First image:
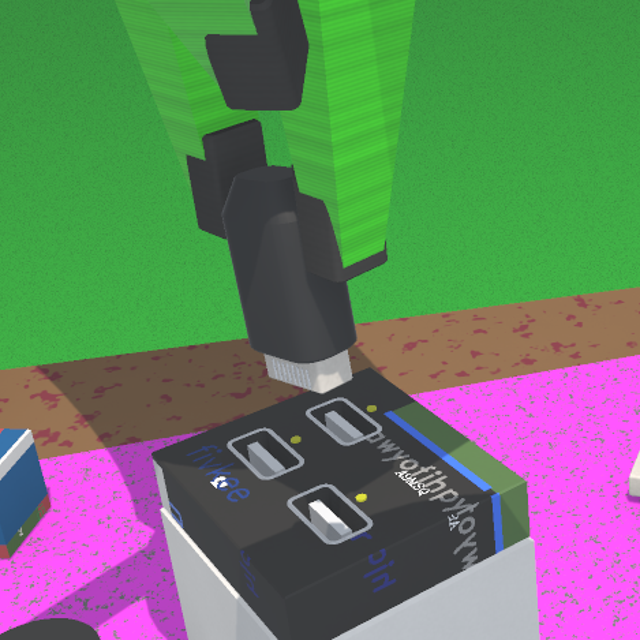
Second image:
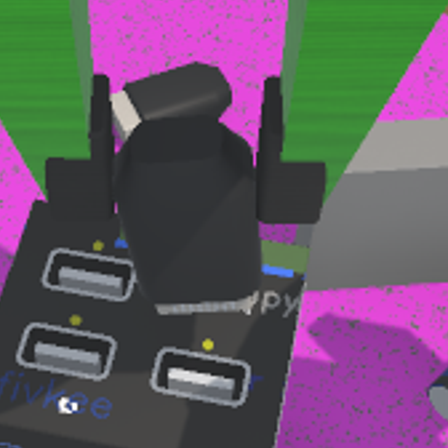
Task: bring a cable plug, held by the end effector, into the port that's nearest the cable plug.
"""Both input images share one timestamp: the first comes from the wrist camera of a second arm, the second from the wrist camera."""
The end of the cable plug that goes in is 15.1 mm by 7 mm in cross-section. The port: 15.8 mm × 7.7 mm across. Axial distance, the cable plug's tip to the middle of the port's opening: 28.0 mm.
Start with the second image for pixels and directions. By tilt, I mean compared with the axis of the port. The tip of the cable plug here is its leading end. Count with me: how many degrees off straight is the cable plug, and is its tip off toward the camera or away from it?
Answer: 1.5 degrees, toward the camera.

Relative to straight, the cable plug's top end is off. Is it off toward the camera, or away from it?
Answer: away

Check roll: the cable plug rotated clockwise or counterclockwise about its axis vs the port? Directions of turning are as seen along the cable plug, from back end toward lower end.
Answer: Counterclockwise
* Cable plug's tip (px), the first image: (310, 378)
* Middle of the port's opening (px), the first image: (329, 513)
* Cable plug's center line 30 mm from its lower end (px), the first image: (276, 209)
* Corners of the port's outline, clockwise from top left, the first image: (289, 501), (326, 485), (370, 525), (332, 543)
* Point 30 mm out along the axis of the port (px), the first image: (308, 368)
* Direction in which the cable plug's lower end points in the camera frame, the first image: [0.12, 0.94, 0.33]
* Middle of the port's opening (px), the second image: (201, 376)
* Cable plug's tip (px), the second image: (204, 294)
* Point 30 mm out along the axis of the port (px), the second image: (205, 288)
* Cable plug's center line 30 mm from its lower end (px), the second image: (181, 169)
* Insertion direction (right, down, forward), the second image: [-0.01, 0.48, 0.88]
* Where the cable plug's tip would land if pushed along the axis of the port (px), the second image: (201, 376)
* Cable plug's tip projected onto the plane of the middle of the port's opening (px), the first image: (329, 513)

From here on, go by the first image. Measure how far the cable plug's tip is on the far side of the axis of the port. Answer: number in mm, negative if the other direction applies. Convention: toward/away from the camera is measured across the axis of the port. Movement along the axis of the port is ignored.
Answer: 0
